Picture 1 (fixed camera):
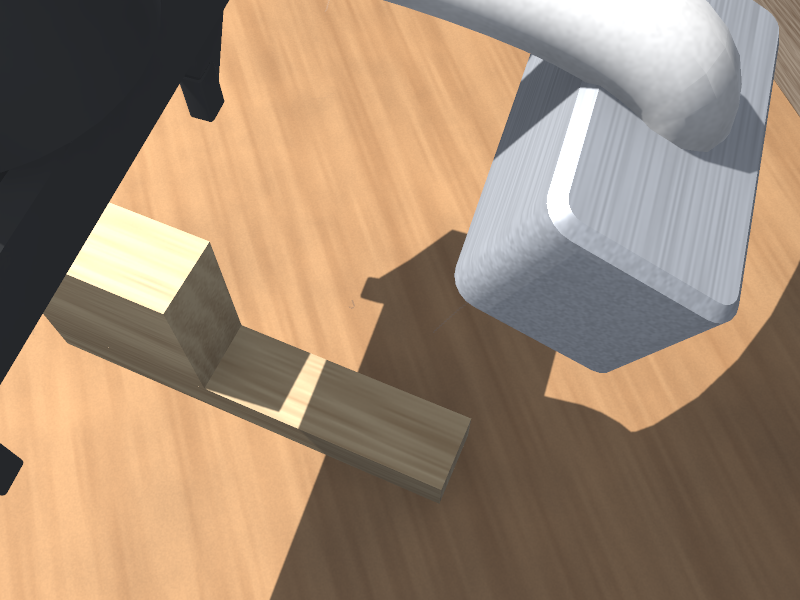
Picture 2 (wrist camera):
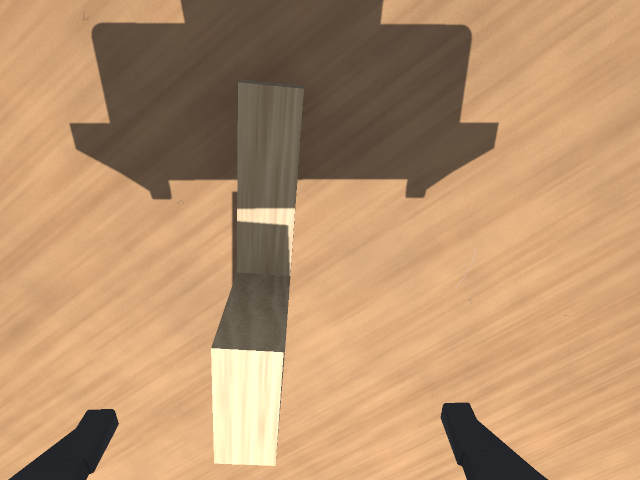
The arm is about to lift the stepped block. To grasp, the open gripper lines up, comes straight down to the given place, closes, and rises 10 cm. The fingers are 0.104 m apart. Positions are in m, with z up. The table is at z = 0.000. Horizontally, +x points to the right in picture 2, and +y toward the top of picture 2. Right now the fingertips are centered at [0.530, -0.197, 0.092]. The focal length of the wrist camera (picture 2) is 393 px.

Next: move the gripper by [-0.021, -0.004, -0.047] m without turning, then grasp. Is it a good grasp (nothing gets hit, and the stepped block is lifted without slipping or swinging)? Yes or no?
Yes
